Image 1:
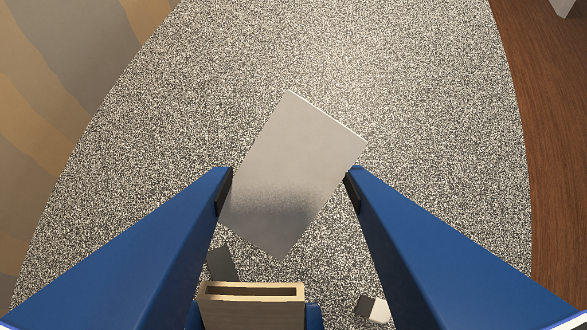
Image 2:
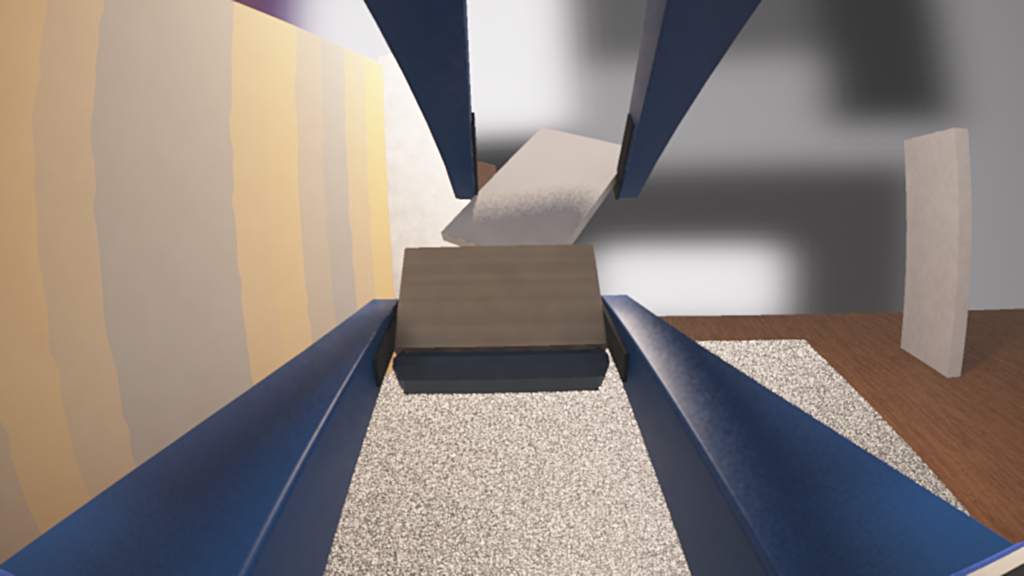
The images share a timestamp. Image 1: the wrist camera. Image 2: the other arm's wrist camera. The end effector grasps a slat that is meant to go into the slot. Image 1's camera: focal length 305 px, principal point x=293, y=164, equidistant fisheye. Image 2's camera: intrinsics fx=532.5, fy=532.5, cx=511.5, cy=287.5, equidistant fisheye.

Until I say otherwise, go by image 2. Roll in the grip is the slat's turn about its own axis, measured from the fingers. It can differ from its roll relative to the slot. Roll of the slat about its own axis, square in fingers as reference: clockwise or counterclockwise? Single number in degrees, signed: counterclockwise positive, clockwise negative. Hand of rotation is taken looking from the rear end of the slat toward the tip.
-9
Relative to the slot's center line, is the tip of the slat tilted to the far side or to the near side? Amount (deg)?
2 degrees to the near side
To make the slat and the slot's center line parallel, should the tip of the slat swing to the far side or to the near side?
Far side
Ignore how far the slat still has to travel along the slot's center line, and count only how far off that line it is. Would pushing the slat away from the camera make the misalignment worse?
Yes
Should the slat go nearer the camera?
Yes
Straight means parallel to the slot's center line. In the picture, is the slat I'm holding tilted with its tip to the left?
Yes
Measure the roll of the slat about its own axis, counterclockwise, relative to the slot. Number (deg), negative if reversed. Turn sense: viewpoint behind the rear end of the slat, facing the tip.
-10
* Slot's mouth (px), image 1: x=250, y=291
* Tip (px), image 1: x=246, y=238
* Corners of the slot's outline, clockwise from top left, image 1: x=207, y=285, x=296, y=287, x=296, y=295, x=204, y=294
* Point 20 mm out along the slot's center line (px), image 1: x=245, y=246
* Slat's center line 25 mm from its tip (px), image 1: x=282, y=184
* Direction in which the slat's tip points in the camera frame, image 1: [-0.54, 0.81, 0.24]
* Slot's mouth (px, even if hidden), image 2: x=499, y=260
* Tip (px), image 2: x=491, y=254
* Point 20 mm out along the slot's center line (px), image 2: x=498, y=190
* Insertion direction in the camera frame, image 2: [0.03, 0.83, -0.56]
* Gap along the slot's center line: 13.1 mm
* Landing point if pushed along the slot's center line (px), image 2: x=491, y=300
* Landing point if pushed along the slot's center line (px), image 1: x=249, y=265
